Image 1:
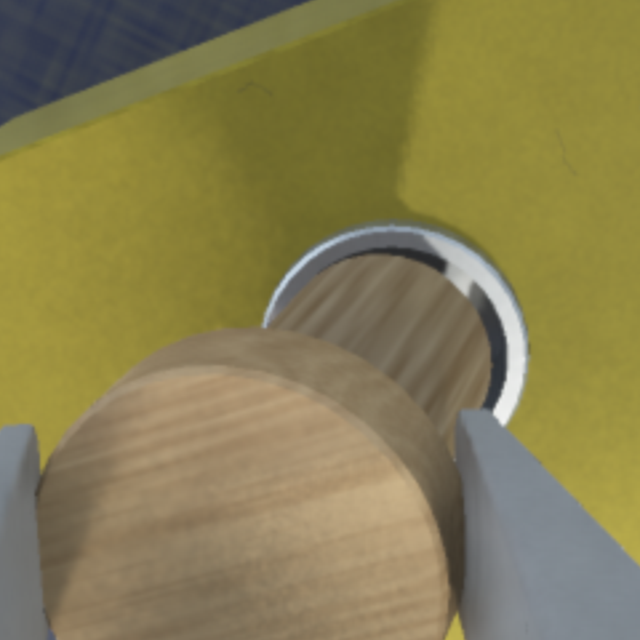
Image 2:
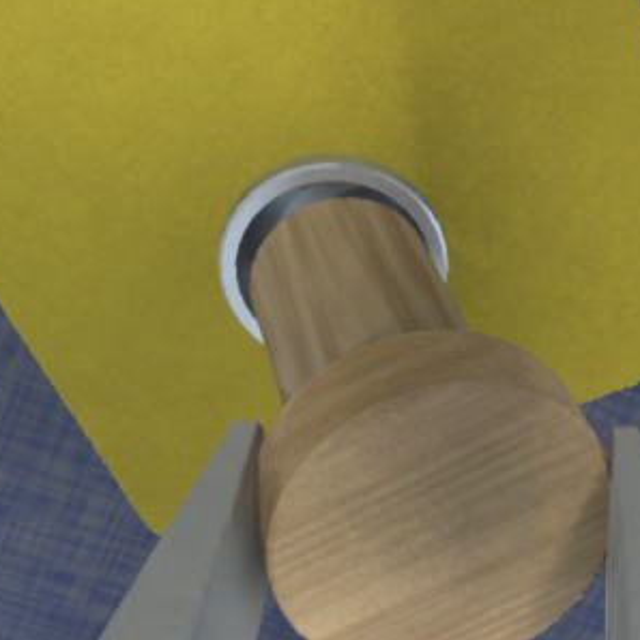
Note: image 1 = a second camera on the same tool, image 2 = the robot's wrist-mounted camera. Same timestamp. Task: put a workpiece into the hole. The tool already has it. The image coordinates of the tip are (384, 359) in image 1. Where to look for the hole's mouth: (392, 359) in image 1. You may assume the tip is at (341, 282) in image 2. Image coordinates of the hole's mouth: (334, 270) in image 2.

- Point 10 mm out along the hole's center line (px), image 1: (386, 392)
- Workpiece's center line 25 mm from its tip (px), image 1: (319, 451)
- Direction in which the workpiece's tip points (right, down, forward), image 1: [0.27, -0.37, 0.89]
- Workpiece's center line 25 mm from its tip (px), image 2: (386, 392)
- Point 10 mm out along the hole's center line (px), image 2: (336, 313)
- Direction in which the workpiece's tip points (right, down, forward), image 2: [-0.27, -0.56, 0.79]
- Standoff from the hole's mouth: 0.2 cm
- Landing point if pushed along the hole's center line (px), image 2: (340, 274)
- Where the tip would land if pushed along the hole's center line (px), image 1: (385, 353)
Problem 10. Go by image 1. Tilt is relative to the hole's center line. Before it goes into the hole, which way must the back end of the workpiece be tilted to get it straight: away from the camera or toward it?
The back end must be tilted 2° toward the camera.
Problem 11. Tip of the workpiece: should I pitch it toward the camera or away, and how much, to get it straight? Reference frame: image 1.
Away, 2°
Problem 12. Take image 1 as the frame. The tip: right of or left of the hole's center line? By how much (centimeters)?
0.1 cm left
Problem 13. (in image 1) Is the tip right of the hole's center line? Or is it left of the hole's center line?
Left
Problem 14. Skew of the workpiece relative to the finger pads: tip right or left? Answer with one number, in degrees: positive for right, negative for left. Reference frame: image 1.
17
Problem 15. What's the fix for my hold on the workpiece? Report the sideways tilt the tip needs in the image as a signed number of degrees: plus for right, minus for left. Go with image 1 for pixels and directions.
-9°
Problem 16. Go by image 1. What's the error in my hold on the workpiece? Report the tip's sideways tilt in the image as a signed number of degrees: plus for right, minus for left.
9°
